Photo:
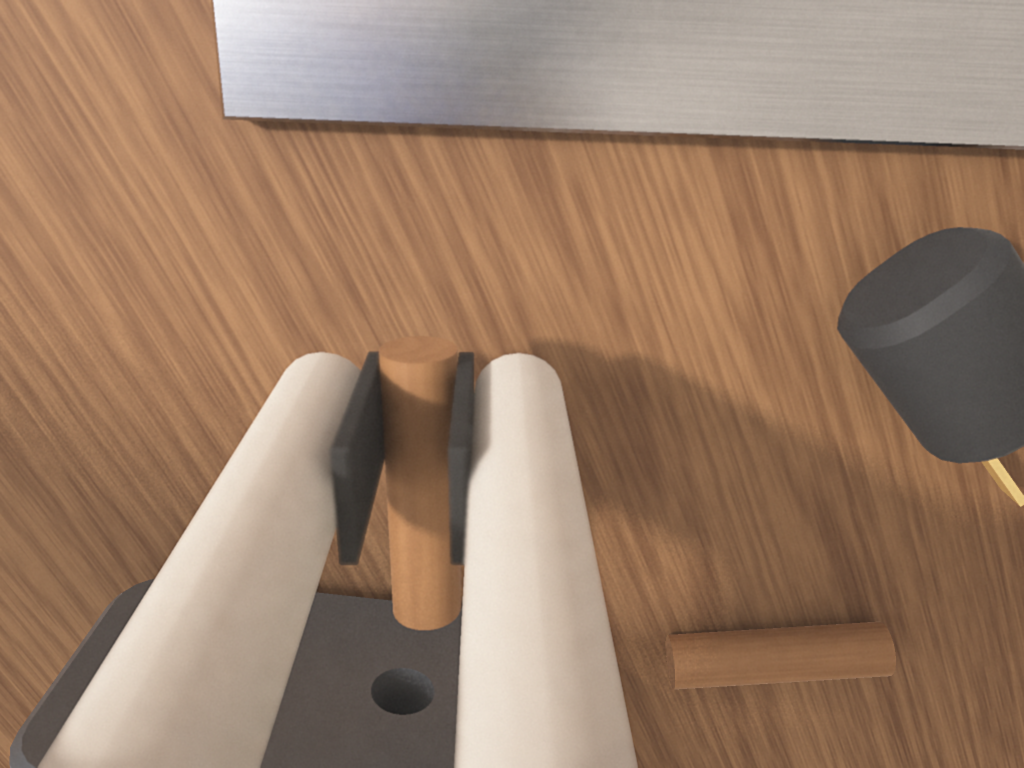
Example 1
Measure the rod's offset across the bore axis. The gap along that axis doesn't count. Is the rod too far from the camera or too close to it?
Too close to the camera, by 4.1 mm.

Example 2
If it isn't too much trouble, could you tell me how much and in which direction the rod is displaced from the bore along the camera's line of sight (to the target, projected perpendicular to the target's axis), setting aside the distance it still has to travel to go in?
4.1 mm toward the camera

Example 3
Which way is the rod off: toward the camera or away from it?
Toward the camera, 4.1 mm.

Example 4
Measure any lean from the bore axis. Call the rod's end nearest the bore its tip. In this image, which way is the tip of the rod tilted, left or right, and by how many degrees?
Right, 7.2 degrees

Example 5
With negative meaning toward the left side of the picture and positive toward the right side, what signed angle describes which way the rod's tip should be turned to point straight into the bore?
-7.2°

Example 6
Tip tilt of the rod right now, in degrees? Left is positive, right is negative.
-7.2°

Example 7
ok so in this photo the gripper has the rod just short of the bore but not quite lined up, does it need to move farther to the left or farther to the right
farther to the left
